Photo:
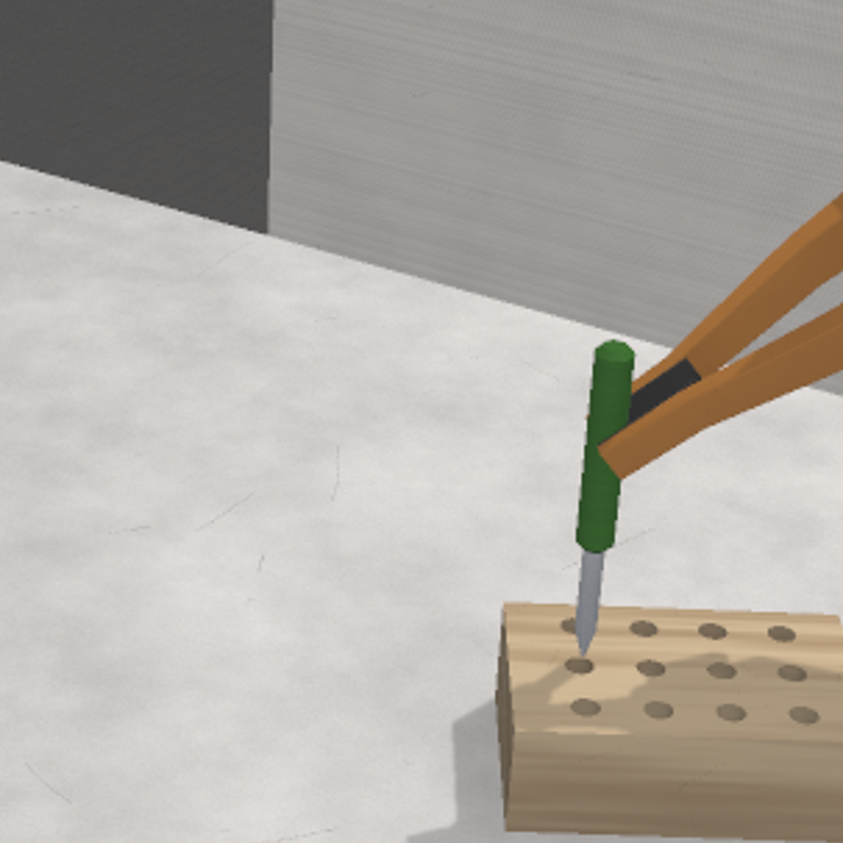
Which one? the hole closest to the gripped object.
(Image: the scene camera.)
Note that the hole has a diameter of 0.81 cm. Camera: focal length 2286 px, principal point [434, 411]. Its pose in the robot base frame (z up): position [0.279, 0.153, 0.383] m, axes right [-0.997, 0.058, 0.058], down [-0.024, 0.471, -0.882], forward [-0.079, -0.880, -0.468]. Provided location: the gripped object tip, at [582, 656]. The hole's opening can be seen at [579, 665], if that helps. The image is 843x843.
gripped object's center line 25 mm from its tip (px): [590, 578]
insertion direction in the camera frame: [-0.06, 0.88, 0.47]
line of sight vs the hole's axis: 56 degrees
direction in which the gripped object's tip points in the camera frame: [-0.06, 0.88, 0.47]
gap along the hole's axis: 1.5 mm
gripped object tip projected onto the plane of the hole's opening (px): [582, 660]
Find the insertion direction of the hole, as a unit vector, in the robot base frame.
[0.00, 0.00, -1.00]
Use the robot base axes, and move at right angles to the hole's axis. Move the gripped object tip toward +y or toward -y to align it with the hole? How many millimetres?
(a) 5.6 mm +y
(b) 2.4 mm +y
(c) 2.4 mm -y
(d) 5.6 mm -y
b
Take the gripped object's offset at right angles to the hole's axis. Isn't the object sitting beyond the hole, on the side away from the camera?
Yes
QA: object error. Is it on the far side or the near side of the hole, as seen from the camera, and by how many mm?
Far side, 2.6 mm
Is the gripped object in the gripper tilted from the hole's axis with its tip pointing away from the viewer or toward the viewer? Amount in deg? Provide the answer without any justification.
0 degrees
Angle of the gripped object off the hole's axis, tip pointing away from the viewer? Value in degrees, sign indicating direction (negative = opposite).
0
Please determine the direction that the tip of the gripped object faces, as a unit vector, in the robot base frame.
[0.00, 0.00, -1.00]
